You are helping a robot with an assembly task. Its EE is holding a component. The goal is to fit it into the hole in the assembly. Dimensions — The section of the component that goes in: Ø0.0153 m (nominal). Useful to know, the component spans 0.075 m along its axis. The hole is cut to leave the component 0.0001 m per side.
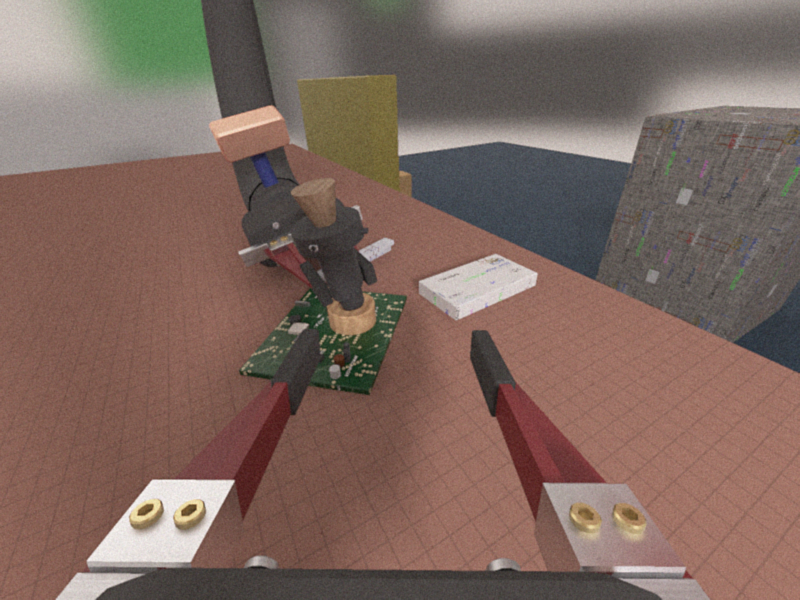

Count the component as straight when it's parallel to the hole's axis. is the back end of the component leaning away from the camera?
no
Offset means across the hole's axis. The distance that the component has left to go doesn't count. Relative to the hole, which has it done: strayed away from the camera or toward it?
toward
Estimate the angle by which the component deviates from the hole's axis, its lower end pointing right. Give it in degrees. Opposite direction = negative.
10
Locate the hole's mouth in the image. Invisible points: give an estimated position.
(350, 303)
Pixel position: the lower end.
(353, 302)
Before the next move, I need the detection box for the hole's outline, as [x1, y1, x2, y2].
[338, 297, 362, 310]
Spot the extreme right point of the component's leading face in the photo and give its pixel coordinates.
(364, 299)
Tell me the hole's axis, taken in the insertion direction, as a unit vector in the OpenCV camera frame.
[0.03, 0.85, 0.53]
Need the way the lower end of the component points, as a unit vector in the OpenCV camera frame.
[0.19, 0.78, 0.59]
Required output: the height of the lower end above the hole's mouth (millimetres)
3.4
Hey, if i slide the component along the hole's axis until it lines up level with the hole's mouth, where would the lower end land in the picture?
(353, 307)
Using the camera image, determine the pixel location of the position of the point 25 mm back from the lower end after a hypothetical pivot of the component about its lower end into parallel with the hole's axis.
(348, 267)
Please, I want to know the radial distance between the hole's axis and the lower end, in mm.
5.0
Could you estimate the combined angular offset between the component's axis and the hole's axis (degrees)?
10
